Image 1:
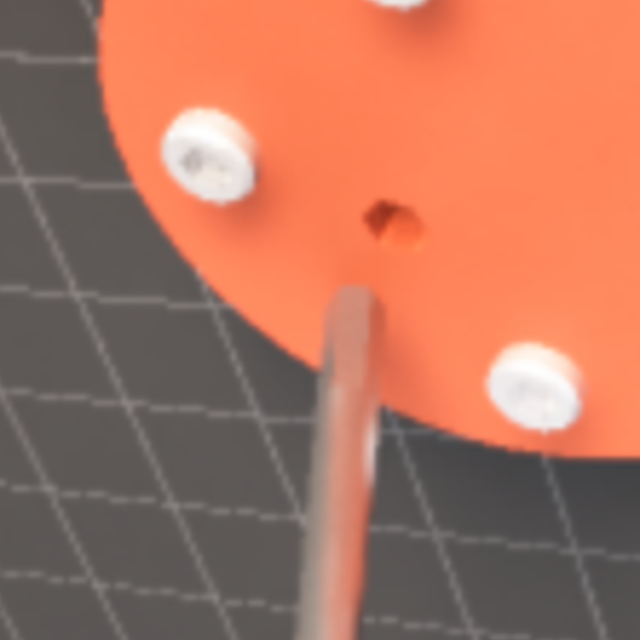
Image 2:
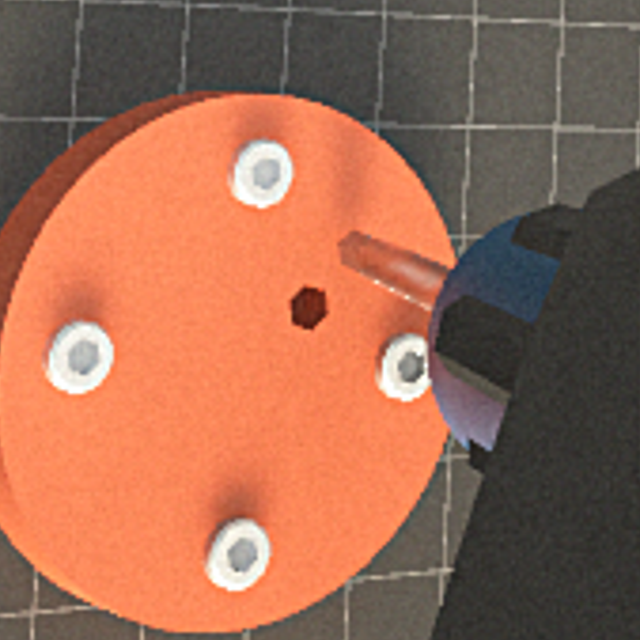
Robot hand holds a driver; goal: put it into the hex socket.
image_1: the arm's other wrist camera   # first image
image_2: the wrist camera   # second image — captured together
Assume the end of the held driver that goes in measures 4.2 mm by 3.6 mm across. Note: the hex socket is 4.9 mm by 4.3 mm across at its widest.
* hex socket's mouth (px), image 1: [395, 226]
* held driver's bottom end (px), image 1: [355, 304]
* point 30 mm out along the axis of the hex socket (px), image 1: [220, 563]
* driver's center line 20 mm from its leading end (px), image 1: [338, 517]
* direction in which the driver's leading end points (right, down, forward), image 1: [0.08, -0.82, 0.57]
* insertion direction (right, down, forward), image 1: [0.39, -0.81, 0.43]
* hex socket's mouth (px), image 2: [309, 307]
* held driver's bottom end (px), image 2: [355, 249]
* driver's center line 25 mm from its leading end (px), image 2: [411, 275]
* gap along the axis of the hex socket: 2 mm
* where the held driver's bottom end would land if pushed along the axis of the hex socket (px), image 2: [347, 247]
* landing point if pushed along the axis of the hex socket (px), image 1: [365, 286]
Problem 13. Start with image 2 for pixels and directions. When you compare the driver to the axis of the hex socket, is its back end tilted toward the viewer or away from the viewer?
toward
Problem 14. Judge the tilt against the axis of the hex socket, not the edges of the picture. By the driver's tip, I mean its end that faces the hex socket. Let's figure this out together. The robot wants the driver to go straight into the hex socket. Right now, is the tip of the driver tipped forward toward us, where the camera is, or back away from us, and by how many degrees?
Back away from us, 19 degrees.
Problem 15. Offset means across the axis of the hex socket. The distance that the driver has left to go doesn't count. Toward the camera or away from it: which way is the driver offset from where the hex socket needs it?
Away
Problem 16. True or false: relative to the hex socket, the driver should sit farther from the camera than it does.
False
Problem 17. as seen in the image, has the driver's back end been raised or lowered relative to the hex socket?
it's been lowered.
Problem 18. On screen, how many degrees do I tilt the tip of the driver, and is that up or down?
4°, down
